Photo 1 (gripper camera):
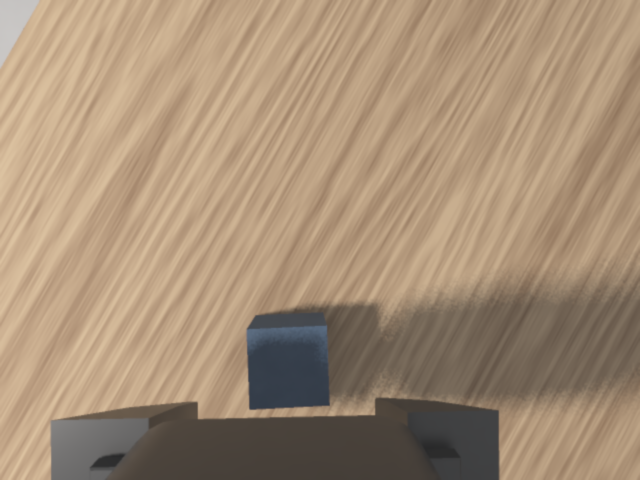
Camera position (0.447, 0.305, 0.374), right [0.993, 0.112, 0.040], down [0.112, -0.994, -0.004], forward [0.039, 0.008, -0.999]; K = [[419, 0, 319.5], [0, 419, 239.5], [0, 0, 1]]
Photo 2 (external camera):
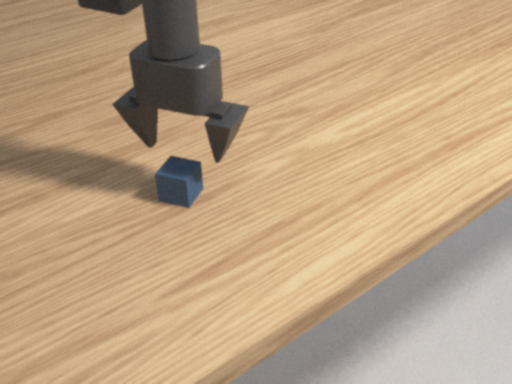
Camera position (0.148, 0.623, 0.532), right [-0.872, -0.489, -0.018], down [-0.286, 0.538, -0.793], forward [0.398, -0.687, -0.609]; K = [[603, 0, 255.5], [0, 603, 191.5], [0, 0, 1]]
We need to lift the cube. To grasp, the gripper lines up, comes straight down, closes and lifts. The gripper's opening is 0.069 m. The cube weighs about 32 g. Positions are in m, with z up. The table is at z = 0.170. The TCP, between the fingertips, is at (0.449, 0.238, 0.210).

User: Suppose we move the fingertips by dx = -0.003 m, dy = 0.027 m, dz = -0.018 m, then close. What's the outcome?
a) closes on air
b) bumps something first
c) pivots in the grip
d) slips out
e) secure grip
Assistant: e

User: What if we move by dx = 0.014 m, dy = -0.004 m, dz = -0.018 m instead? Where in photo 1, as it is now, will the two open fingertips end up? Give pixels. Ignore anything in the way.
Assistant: (240, 410) and (399, 406)

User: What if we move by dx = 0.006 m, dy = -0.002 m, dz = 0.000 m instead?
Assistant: (214, 422) and (390, 418)

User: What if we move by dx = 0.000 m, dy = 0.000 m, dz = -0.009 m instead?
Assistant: (203, 406) and (371, 402)

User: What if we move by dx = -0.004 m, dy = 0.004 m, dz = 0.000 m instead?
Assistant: (190, 403) and (367, 399)

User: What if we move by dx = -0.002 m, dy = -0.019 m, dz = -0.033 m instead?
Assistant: (207, 426) and (355, 422)

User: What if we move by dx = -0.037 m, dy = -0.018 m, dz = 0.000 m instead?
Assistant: (96, 452) and (277, 447)

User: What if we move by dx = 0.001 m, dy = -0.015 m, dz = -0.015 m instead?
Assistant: (205, 435) and (367, 431)
